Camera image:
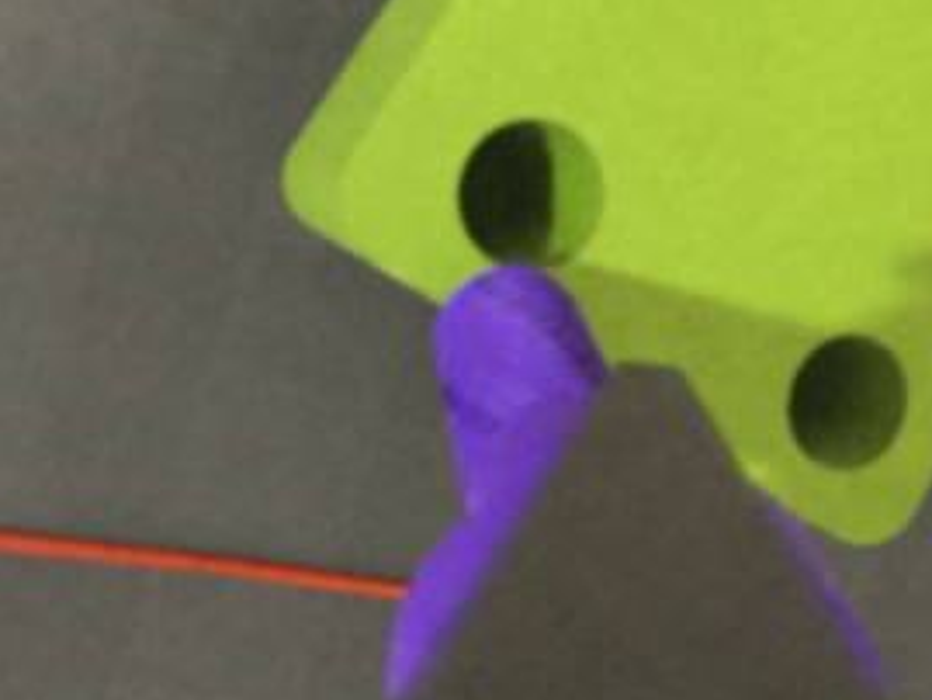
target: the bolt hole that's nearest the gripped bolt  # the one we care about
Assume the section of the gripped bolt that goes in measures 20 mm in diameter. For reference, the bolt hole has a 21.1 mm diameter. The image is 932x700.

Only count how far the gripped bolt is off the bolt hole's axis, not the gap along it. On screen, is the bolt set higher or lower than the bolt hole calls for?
lower
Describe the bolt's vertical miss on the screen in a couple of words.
Too far down
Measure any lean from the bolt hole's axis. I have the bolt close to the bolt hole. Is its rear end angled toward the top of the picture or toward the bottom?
Bottom
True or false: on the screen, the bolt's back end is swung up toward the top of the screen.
False
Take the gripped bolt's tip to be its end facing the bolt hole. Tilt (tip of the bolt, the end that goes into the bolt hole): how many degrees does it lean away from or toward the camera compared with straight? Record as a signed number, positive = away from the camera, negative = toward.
3.1°
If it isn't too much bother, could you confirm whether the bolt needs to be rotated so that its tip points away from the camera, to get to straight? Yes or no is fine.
No
